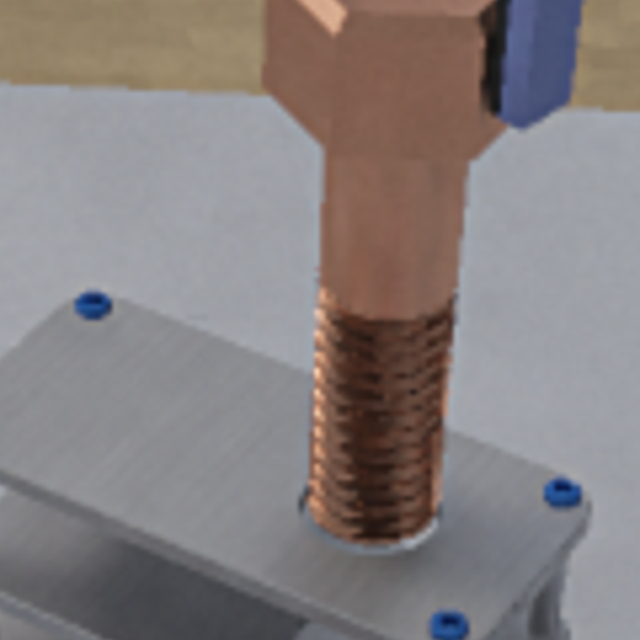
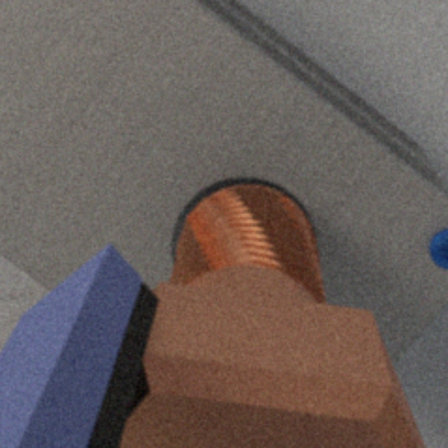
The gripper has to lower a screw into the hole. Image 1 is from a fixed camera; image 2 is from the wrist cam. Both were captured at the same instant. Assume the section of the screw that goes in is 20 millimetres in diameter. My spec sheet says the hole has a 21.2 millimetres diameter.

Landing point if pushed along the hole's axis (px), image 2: [248, 247]
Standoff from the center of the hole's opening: 0 mm
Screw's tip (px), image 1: [372, 506]

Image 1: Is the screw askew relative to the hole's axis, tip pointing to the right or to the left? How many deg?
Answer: 0 deg

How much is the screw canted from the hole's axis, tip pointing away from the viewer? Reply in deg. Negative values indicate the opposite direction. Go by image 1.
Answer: 0
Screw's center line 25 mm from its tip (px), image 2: [246, 304]
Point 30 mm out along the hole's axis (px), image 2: [242, 318]
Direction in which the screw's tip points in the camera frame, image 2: [0.01, -0.25, 0.97]
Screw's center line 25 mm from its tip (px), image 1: [382, 368]
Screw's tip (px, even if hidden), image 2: [248, 248]
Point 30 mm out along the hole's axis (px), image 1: [381, 341]
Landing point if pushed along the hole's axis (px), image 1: [372, 507]
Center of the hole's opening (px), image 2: [244, 248]
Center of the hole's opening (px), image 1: [369, 508]
